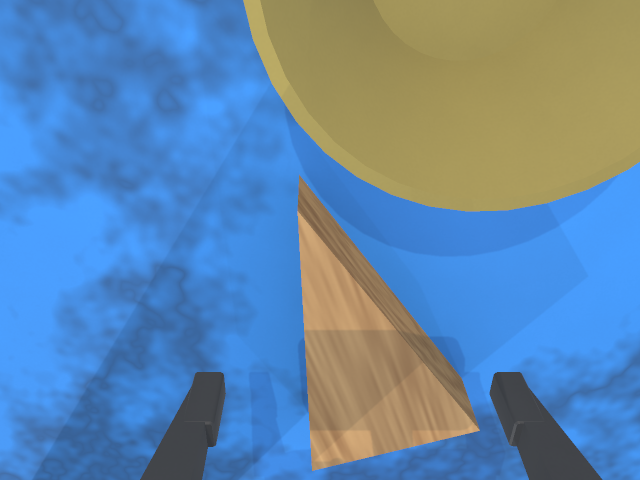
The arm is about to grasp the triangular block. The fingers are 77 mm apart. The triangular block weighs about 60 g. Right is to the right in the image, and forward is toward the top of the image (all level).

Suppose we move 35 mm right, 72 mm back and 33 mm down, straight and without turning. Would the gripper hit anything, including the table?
Yes.

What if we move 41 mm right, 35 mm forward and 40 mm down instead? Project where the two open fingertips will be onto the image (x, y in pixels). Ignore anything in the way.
[359, 212] and [595, 213]
